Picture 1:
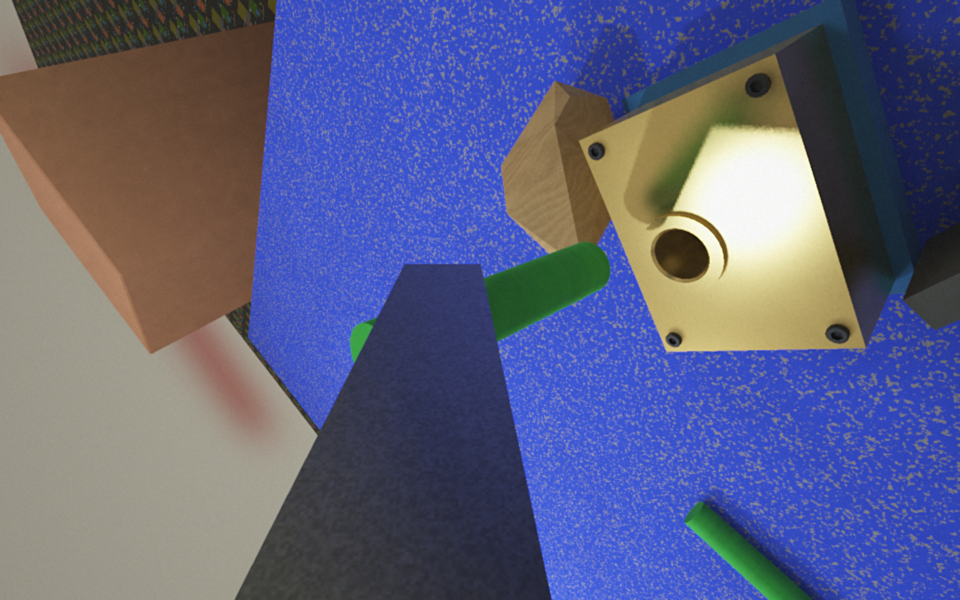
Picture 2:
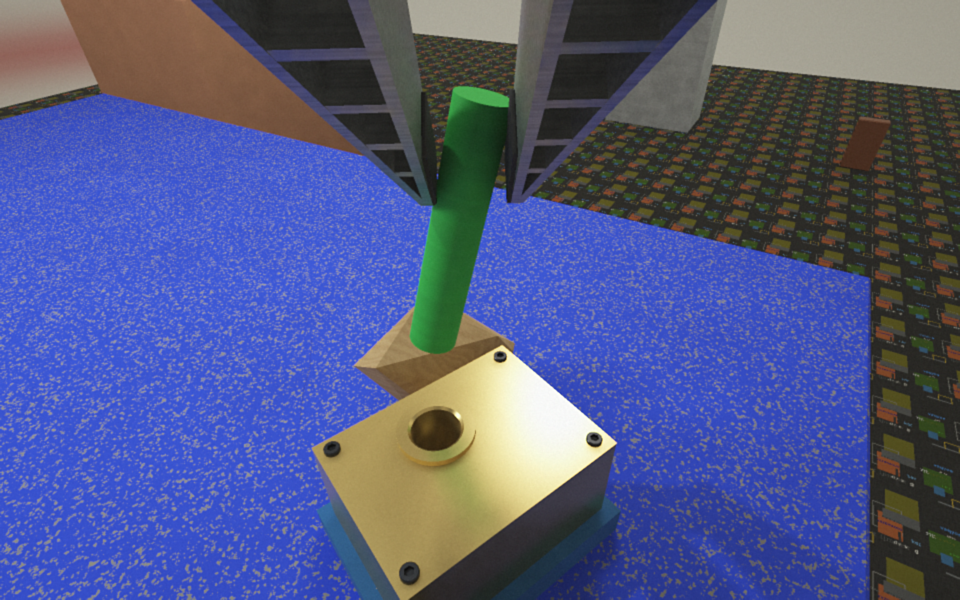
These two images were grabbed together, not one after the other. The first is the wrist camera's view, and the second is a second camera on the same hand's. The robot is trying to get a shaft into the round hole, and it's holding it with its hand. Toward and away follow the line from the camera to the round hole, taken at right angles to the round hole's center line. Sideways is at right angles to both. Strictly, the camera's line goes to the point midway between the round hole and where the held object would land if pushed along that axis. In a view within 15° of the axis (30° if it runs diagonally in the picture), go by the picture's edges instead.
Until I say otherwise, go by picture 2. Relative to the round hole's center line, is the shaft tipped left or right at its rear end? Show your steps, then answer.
Tip at (433, 338)
50 mm back along its center line: (459, 212)
If it were straight, that would be at (420, 212)
The difference has a component of 39.2 px right
At about 3.33 px/mm, that's 39.2 / 3.33 = 11.8 mm
Its rear end leans asin(11.8 / 50) = 14° that way, so its tip points left
Final answer: right
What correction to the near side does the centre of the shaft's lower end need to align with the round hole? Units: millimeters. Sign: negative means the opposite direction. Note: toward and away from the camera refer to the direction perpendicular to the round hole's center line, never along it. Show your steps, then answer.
Picture 2: tip at (433, 338), round hole at (435, 427)
Picture 1: tip at (587, 267), round hole at (679, 256)
Let g be the gap along the axis, d the offset away from picture 2's camera, and s the offset to the right in picture 2
s ≈ 2.3 mm
In picture 2 it looks 30.9 mm out along the axis: 0.63 g + 0.78 d - 0.01 s = 30.9
In picture 1 it looks -18.0 mm across the axis (down is positive): -0.86 d - 0.5 s = -18.0
Solving: g = 24.8 mm, d = 19.6 mm
Final answer: 19.6
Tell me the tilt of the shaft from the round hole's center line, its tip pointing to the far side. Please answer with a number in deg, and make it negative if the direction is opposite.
-1
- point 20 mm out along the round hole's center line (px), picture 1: (650, 284)
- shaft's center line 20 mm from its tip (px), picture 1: (551, 283)
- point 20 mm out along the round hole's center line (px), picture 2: (431, 389)
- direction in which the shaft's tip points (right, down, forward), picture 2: [-0.21, 0.80, 0.55]
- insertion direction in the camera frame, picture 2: [0.02, 0.79, 0.61]
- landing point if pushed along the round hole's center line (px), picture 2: (437, 386)
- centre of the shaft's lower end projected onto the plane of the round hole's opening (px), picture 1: (626, 234)
